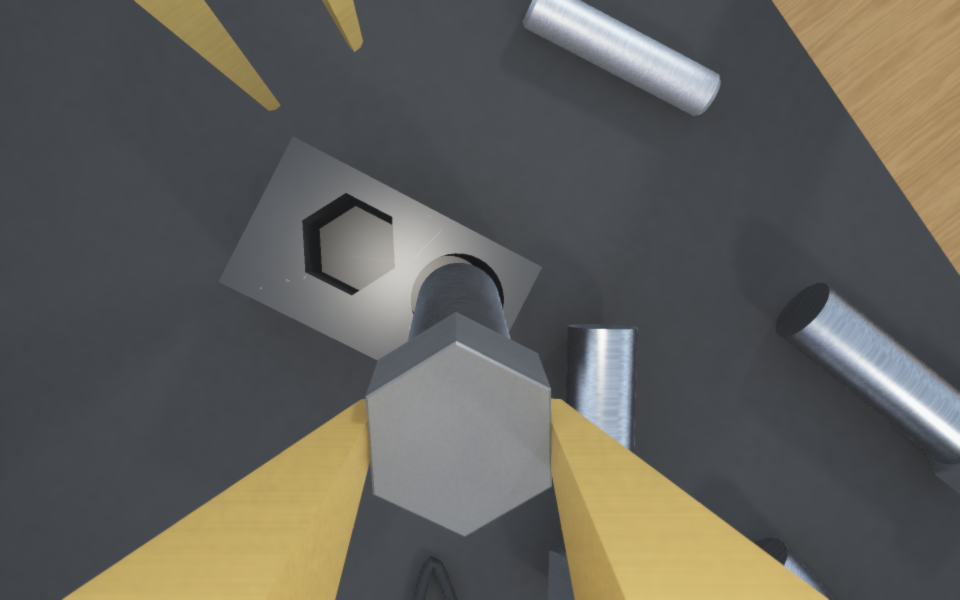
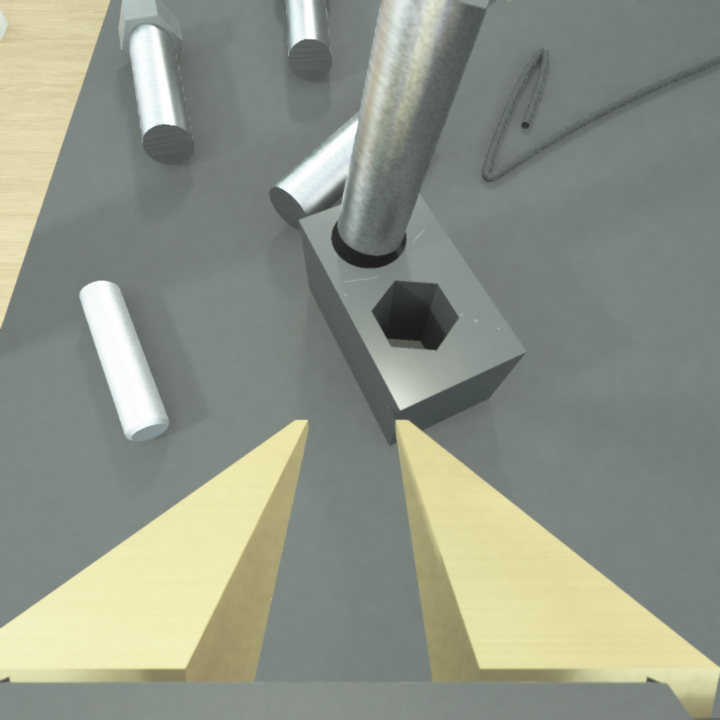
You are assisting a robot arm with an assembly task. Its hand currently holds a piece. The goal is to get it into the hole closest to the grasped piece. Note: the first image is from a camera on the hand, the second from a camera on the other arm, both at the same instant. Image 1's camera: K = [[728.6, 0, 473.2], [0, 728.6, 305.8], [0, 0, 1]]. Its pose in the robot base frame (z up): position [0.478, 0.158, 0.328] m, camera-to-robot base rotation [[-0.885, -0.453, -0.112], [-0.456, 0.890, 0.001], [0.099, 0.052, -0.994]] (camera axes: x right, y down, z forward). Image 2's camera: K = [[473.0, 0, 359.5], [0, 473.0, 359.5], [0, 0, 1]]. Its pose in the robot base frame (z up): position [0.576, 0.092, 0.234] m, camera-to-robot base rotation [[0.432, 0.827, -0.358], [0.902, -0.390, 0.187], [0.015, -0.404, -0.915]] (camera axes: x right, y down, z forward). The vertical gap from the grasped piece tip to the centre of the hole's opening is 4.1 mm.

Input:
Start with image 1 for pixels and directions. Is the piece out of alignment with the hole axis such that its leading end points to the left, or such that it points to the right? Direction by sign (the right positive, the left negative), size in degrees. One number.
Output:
4.3

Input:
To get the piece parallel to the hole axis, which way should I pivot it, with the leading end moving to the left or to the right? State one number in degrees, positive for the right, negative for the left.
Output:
-4.3

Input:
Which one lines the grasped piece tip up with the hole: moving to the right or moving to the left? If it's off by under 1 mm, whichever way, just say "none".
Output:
none

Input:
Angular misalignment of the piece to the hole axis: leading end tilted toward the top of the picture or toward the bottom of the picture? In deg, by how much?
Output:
10.3° up

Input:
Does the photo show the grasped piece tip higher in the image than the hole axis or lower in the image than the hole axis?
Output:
lower
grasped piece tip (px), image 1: [458, 303]
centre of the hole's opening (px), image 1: [457, 300]
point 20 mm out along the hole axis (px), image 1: [462, 302]
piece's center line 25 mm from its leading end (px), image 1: [458, 320]
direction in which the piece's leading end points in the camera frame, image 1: [-0.02, -0.23, 0.97]
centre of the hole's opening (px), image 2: [368, 237]
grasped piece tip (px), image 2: [370, 229]
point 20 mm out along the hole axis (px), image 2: [370, 206]
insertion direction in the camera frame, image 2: [-0.02, 0.40, 0.91]
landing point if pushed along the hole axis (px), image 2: [370, 235]
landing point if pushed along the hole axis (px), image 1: [457, 302]
